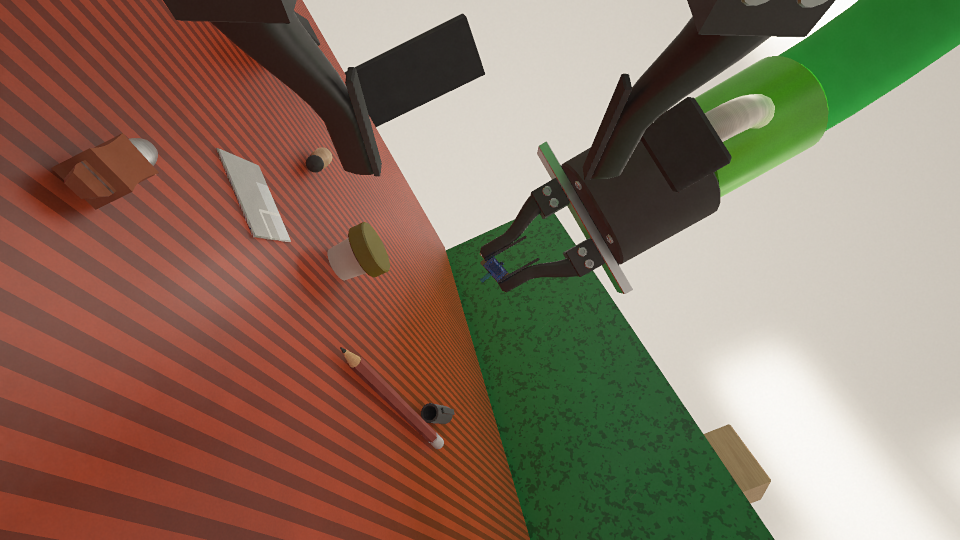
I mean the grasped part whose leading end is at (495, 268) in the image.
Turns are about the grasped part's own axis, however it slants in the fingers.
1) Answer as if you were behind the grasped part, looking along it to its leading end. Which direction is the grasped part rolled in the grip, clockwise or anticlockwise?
Clockwise

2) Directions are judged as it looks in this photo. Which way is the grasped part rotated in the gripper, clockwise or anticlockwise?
Anticlockwise
